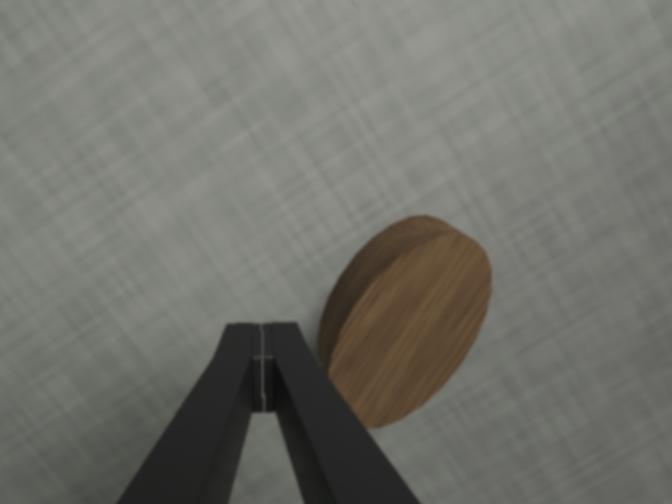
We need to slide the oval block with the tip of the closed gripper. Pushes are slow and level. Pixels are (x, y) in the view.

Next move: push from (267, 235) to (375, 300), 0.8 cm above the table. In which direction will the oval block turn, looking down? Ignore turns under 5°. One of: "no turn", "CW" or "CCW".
no turn
